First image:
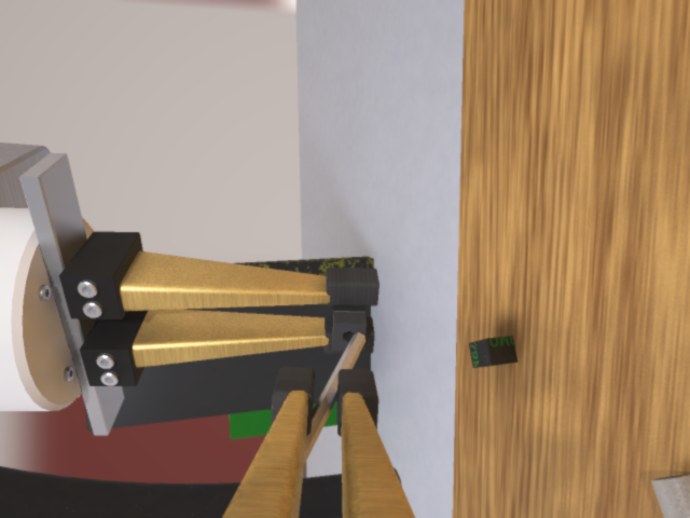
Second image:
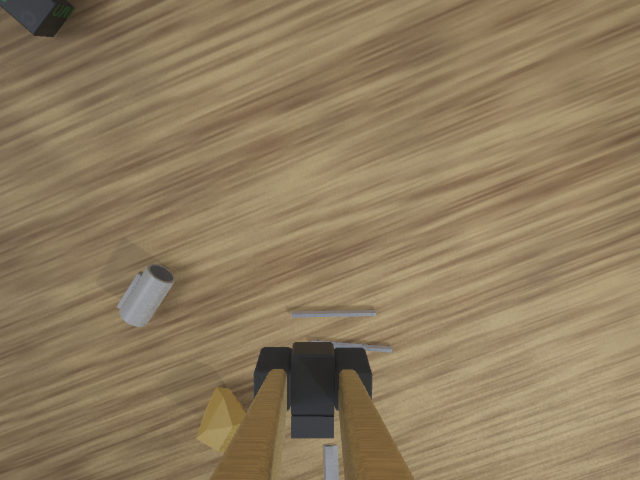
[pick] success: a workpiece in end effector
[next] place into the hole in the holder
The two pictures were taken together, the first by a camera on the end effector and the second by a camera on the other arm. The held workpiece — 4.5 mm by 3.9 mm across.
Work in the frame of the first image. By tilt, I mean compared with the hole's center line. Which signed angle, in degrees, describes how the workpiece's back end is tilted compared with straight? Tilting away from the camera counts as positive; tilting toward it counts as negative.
-4°
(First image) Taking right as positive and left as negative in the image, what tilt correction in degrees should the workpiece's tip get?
-20°
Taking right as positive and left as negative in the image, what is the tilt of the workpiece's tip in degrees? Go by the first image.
20°
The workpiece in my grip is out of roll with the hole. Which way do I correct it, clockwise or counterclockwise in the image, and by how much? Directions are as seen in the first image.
Clockwise, by 12°.
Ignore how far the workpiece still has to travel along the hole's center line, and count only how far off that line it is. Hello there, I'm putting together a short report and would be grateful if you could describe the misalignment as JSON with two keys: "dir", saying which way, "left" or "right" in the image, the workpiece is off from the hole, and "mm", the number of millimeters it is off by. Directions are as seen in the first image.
{"dir": "right", "mm": 3}
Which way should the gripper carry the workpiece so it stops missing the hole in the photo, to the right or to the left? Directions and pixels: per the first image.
It should carry it to the left.
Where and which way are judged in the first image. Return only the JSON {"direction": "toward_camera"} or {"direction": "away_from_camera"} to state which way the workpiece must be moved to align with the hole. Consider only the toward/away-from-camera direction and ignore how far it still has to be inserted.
{"direction": "away_from_camera"}
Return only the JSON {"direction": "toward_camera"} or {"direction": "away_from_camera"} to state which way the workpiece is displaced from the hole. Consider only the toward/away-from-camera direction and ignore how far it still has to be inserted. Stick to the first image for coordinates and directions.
{"direction": "toward_camera"}
